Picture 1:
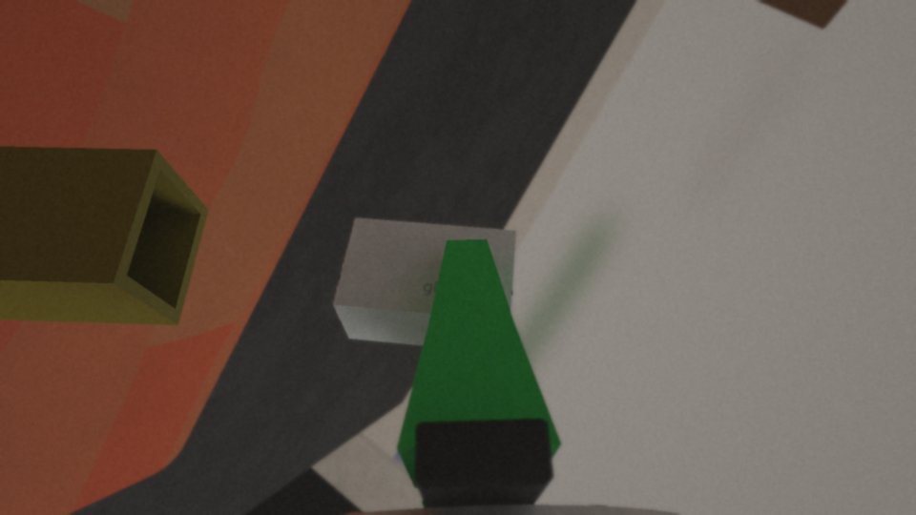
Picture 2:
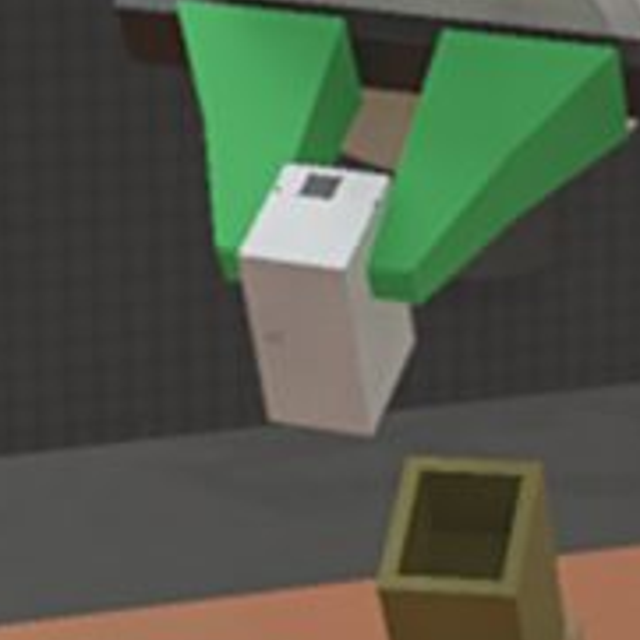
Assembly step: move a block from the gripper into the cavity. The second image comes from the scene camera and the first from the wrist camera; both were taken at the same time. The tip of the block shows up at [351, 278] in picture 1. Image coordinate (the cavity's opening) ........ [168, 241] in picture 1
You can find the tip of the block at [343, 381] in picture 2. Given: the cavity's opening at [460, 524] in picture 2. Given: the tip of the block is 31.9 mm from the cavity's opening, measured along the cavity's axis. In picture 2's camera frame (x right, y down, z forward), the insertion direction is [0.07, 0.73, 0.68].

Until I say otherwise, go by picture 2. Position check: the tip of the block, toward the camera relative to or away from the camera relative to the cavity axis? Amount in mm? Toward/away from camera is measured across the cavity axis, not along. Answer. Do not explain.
5 mm away
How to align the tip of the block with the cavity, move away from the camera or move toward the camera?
Toward
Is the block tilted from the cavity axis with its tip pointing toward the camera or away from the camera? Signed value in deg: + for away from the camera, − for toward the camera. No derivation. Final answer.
-3.5
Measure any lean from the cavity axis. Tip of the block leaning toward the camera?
Yes
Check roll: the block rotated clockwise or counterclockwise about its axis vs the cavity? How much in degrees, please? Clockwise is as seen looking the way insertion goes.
6.8° clockwise
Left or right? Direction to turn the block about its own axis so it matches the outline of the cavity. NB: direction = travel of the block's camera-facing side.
Right
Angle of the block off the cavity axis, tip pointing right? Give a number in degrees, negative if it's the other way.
-2.0
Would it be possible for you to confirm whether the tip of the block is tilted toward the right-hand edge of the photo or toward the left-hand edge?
It is tilted toward the left-hand edge.
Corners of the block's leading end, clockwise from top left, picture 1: [354, 217], [366, 257], [348, 338], [332, 304]
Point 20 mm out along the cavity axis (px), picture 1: [273, 244]
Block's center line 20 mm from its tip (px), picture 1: [446, 287]
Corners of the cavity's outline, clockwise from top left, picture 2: [420, 469], [523, 474], [502, 581], [395, 575]
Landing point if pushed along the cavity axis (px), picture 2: [372, 515]
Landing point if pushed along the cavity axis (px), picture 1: [200, 274]
